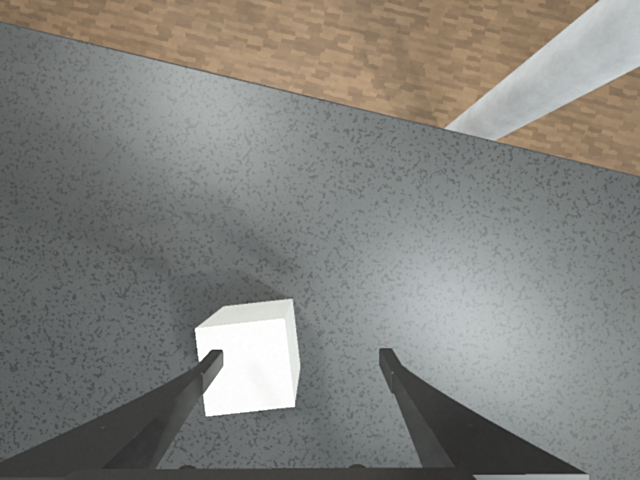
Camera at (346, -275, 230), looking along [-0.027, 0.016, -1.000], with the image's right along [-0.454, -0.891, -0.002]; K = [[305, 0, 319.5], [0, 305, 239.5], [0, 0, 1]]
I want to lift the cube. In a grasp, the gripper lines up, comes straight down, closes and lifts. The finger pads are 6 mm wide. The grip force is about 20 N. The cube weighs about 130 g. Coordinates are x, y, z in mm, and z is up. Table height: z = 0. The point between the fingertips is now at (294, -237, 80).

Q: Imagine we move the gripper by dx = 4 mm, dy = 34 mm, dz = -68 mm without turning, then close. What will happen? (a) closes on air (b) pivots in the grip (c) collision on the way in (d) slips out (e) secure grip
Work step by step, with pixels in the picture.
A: Open fingertips: (209, 335) and (316, 334)
Their height above the table: 11 mm
Way in: clear.
The fingers overlap it by 41 mm from their tips.
Width at the pads: 52 mm
Once gripped, the pads press on it about 5° from head-on.
Weight: about 130 g
Center of mass: (254, 350), 6 mm horizontally from the middle of where it's gripped
The pads can hold that.
Answer: e

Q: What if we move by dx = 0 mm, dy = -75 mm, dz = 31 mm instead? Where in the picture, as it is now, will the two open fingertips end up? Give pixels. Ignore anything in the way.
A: (369, 305) and (566, 303)

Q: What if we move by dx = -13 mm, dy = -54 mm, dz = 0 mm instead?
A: (332, 331) and (487, 330)
